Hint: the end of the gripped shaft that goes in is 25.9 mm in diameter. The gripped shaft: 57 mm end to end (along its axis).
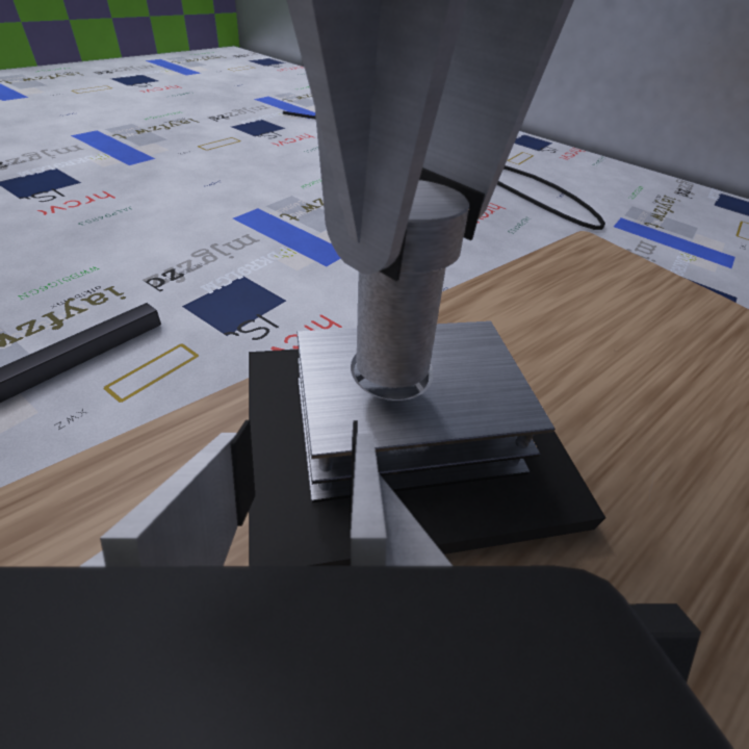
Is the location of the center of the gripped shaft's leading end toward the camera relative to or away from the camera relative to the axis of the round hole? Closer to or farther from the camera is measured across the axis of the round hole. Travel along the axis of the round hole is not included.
Toward
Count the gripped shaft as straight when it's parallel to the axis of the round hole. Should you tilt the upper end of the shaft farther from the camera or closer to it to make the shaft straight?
closer
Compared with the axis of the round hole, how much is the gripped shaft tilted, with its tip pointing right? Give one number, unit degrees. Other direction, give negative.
3
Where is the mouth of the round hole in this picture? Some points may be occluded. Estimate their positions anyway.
[392, 369]
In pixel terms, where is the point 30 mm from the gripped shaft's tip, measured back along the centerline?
[400, 287]
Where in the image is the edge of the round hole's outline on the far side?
[396, 344]
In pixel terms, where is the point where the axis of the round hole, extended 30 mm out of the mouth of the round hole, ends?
[402, 306]
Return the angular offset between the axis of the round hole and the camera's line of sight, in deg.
46 degrees
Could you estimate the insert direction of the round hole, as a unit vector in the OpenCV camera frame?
[-0.09, 0.70, 0.70]
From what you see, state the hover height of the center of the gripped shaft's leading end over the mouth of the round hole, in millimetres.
13.0 mm
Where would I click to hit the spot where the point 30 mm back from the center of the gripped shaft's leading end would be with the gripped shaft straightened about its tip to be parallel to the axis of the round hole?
[404, 292]
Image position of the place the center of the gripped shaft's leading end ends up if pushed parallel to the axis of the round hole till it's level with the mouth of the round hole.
[388, 388]
